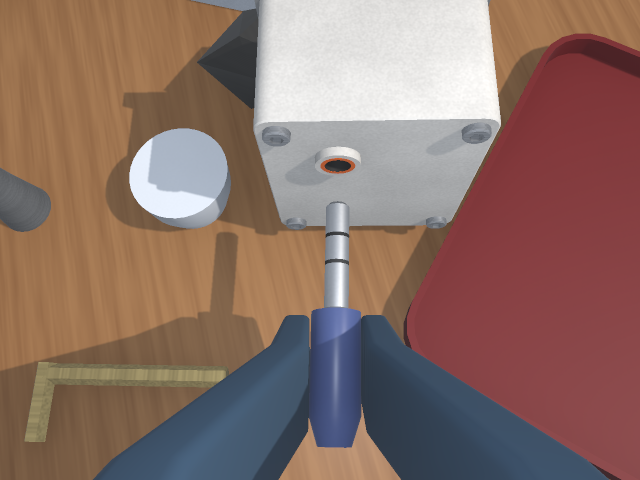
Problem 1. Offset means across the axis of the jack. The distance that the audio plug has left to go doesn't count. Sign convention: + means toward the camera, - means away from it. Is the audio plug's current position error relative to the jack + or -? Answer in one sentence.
The error is -.
